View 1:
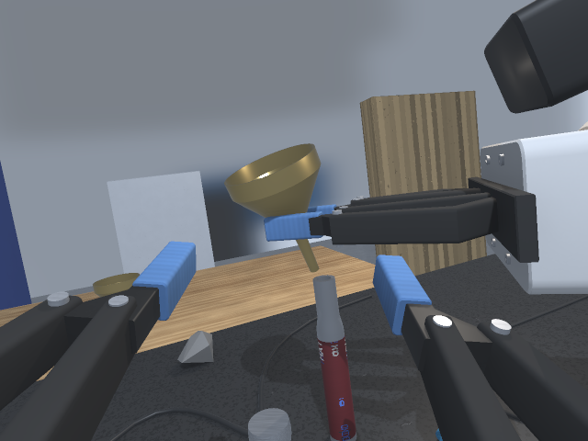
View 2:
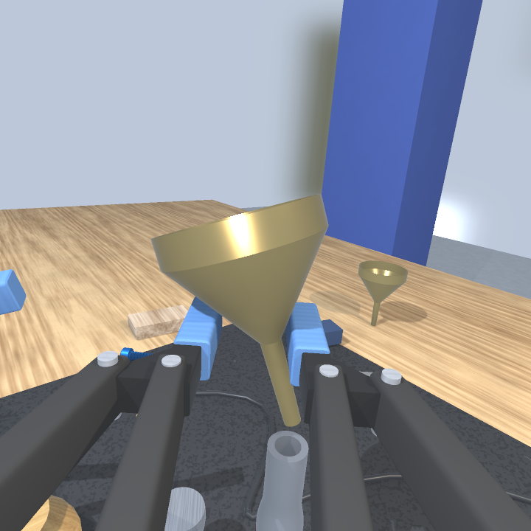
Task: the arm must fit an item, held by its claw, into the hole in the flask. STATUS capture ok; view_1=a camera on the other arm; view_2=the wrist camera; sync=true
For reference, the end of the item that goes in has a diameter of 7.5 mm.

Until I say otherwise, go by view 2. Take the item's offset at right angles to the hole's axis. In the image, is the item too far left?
No
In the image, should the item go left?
Yes
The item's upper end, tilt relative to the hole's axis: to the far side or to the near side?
Far side
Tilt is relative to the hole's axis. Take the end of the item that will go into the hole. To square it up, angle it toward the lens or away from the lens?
Away from the lens
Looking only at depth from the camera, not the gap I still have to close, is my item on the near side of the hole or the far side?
It's on the far side.
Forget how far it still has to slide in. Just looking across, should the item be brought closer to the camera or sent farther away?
closer
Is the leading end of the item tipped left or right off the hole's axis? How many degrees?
Right, 20°
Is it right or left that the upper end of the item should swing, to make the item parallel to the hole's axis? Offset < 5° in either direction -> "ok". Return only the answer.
Right
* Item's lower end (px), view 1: x=314, y=269
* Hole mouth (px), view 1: x=323, y=278
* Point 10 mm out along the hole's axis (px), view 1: x=321, y=262
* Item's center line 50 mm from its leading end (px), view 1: x=284, y=200
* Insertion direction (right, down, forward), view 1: [0.13, 0.99, 0.11]
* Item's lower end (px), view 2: x=292, y=421
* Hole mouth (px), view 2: x=287, y=445
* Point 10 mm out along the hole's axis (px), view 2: x=290, y=421
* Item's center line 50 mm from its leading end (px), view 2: x=255, y=285
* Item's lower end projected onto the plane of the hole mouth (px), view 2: x=291, y=433
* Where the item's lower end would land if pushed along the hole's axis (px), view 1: x=315, y=277
